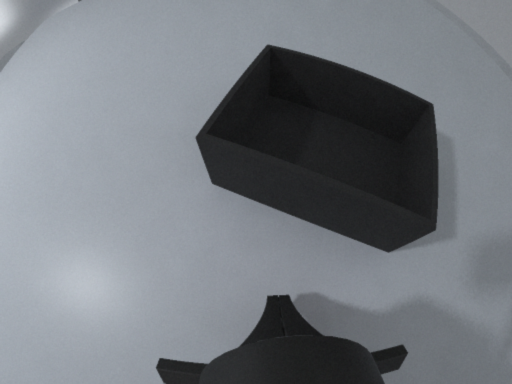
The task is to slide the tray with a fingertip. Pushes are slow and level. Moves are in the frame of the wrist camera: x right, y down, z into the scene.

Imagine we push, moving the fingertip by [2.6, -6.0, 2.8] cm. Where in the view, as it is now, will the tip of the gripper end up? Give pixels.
[317, 185]

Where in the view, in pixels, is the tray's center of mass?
[328, 144]

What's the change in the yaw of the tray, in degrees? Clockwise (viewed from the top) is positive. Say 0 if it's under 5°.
0
